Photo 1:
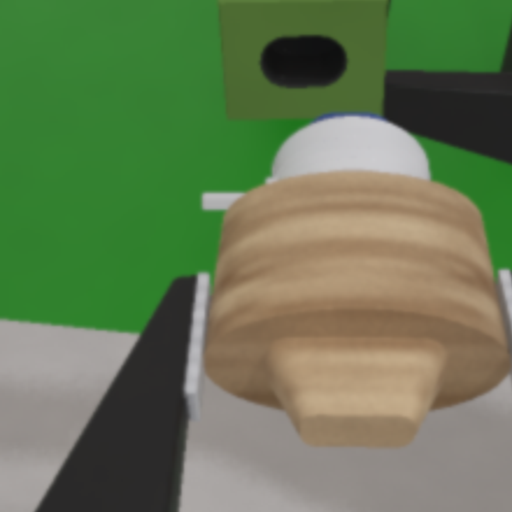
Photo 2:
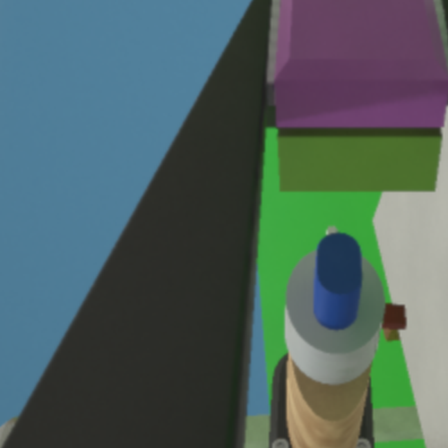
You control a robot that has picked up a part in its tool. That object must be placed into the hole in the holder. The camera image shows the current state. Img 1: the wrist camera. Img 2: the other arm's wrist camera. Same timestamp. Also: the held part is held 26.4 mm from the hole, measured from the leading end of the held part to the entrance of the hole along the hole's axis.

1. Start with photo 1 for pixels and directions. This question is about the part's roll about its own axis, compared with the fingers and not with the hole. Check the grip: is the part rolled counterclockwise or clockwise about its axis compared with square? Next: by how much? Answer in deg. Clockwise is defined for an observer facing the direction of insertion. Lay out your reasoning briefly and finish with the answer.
Across its leading end, its midline runs from x=307, y=136 to x=390, y=135
Square in the fingers, that would run from x=307, y=136 to x=390, y=135
So it's rolled about 0°
Final answer: 0°
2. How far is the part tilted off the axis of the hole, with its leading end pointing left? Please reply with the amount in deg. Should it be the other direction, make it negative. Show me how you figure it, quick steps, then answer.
Leading end at x=349, y=136
50 mm back along its center line: x=355, y=368
If it were straight, that would be at x=366, y=385
The difference has a component of 10.7 px left
At about 9.16 px/mm, that's 10.7 / 9.16 = 1.2 mm
Its back end leans asin(1.2 / 50) = 1° that way, so its leading end points right
Final answer: -1
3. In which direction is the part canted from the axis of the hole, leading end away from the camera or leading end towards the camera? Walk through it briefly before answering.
Leading end at x=349, y=136
50 mm back along its center line: x=355, y=368
If it were straight, that would be at x=366, y=385
The difference has a component of 16.9 px towards the camera
At about 6.24 px/mm, that's 16.9 / 6.24 = 2.7 mm
Its back end leans asin(2.7 / 50) = 3° that way, so its leading end points away from the camera
Final answer: Away
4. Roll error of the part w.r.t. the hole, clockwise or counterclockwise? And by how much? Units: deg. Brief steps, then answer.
Across its leading end, its midline runs from x=307, y=136 to x=390, y=135
Matched to the hole, that would run from x=307, y=136 to x=390, y=135
So it's rolled about 0°
Final answer: 0°
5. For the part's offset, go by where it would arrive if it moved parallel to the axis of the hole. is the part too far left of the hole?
no
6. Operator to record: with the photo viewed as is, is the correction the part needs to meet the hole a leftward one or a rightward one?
Leftward
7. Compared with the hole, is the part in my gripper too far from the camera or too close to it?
It's too close to the camera.
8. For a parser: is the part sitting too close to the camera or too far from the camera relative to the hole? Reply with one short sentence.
It is too close to the camera.
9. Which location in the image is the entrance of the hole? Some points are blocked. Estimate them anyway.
x=303, y=62
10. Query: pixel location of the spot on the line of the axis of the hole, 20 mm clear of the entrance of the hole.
x=304, y=126
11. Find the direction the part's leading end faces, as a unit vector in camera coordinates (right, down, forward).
[0.04, -0.64, 0.77]
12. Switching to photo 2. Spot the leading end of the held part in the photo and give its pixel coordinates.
x=339, y=262
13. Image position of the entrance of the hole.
x=354, y=126
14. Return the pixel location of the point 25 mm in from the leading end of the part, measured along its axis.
x=330, y=337
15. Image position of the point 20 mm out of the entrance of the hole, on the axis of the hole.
x=351, y=207
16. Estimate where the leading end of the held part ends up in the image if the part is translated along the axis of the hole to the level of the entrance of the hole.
x=341, y=157
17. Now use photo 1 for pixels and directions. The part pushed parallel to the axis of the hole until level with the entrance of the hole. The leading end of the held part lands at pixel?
x=343, y=49
